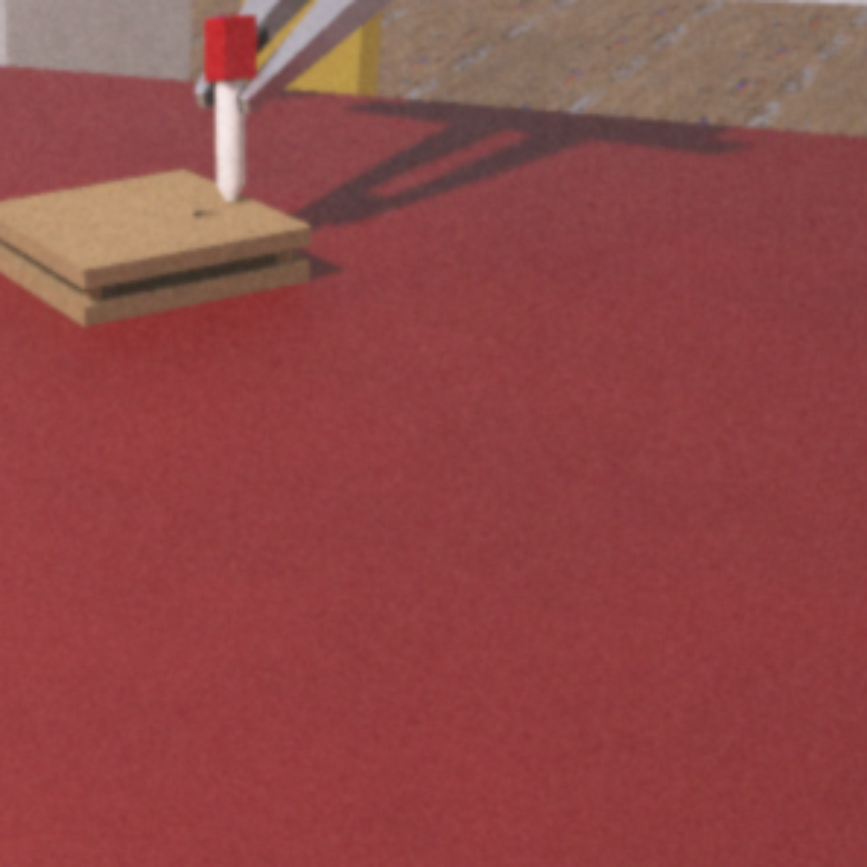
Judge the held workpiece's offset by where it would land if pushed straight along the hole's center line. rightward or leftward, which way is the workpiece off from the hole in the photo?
rightward

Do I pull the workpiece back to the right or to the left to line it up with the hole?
left

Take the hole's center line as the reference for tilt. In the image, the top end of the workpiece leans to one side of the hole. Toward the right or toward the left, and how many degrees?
Toward the left, 1.8°

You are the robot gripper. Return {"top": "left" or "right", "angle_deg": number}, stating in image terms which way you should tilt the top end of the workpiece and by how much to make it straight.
{"top": "right", "angle_deg": 1.8}

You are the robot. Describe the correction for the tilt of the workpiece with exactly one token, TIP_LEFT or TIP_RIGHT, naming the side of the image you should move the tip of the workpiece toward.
TIP_LEFT

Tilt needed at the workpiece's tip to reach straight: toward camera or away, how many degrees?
Away, 14.4°

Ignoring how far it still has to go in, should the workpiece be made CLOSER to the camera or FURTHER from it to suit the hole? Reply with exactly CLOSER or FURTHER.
CLOSER
